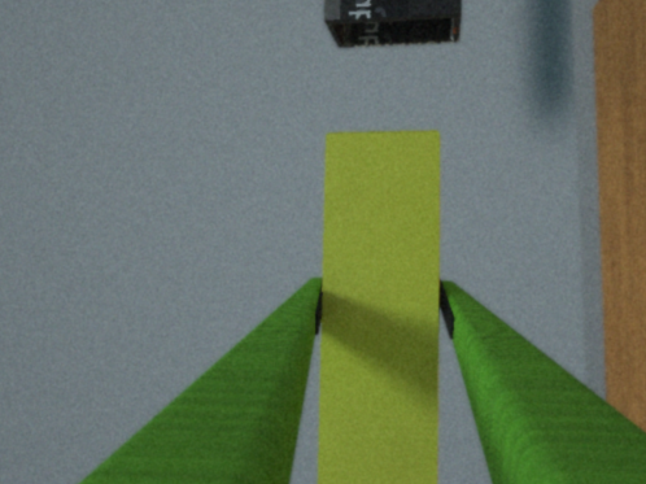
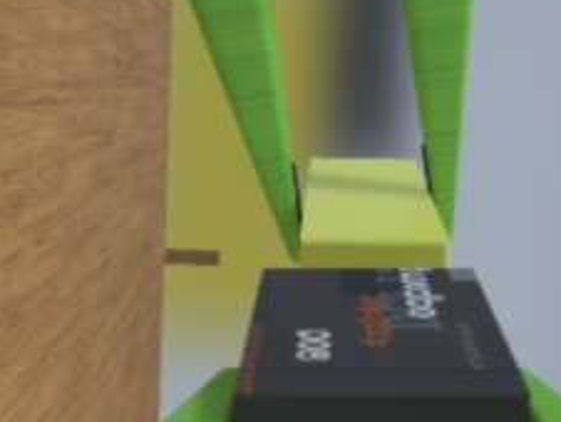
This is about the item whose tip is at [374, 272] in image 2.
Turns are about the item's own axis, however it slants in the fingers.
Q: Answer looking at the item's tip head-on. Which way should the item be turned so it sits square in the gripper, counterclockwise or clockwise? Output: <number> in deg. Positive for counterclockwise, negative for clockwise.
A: 9

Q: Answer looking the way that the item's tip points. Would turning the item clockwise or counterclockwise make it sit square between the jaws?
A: clockwise

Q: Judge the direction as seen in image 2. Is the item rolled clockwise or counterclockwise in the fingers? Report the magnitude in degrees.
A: 9 degrees clockwise
